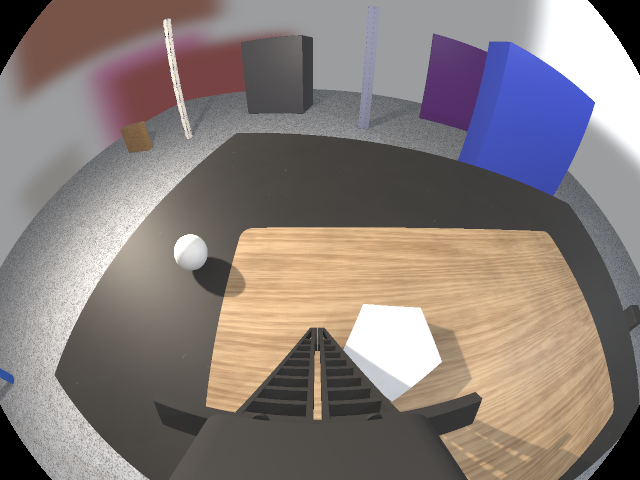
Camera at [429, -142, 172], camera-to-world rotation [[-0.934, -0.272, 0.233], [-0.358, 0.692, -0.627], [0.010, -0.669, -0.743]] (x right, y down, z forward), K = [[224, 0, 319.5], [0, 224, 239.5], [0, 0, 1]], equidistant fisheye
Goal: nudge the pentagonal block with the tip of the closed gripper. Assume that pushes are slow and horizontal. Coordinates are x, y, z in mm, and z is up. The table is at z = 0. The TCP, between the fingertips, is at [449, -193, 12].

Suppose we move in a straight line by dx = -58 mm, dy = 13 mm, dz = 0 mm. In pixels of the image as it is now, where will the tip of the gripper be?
[387, 369]

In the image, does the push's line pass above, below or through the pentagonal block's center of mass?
Below it

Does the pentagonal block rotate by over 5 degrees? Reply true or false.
true

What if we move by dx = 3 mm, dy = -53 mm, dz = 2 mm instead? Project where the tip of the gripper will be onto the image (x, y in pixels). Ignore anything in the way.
[336, 272]

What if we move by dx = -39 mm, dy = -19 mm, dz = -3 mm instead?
[373, 325]

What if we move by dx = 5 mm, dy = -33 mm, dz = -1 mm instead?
[326, 292]
